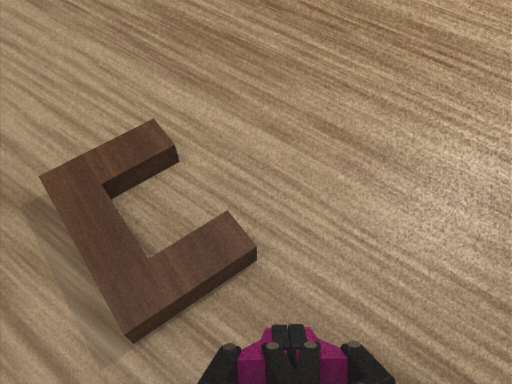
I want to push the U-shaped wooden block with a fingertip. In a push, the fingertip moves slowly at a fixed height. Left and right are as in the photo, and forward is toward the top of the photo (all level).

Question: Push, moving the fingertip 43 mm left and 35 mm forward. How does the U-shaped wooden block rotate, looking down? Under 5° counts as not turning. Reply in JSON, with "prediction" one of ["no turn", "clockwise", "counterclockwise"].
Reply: {"prediction": "no turn"}

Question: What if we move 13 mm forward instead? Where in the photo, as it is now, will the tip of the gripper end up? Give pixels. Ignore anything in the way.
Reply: [286, 312]
